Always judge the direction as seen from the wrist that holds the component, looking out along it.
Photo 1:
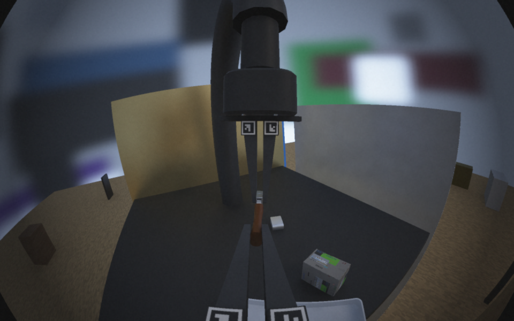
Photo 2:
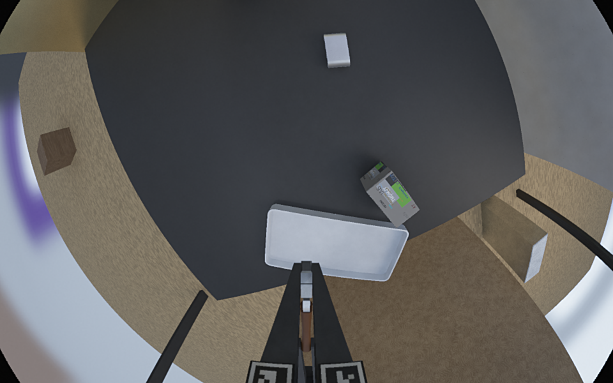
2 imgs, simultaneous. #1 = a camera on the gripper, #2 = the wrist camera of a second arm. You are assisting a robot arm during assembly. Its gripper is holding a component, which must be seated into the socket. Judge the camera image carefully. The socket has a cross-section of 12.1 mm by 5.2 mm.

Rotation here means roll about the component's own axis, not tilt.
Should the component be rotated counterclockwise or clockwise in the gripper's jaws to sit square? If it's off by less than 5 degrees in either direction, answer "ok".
ok
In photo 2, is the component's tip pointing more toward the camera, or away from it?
Toward
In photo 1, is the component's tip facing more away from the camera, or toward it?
Away
